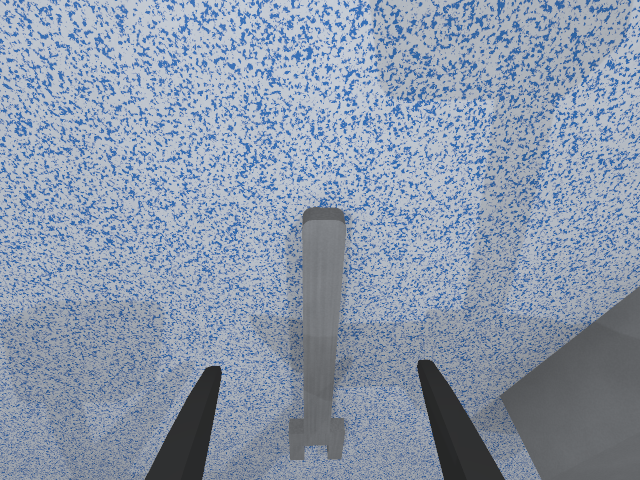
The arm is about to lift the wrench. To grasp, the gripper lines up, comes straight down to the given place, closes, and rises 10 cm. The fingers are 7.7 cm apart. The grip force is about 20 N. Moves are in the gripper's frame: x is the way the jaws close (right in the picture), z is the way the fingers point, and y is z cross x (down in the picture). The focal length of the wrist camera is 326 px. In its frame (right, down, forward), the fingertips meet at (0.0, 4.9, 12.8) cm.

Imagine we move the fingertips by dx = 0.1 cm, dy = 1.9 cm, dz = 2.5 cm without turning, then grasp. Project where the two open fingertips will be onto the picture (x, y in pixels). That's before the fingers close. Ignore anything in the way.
(242, 345) and (399, 341)

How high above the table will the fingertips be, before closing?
0.7 cm

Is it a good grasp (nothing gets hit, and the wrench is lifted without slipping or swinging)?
Yes.

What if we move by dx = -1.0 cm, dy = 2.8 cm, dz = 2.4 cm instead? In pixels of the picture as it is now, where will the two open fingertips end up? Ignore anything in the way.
(222, 359) and (376, 354)

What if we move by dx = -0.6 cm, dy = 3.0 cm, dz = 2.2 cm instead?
(229, 367) and (383, 362)

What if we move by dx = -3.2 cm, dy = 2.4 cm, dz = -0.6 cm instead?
(150, 419) and (335, 413)

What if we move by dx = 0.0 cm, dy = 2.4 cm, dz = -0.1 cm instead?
(230, 404) and (409, 399)

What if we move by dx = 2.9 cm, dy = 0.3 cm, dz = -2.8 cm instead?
(292, 449) and (527, 441)

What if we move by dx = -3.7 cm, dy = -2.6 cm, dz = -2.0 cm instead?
(62, 380) and (323, 372)

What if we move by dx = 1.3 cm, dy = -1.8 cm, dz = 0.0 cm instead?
(247, 336) and (460, 330)
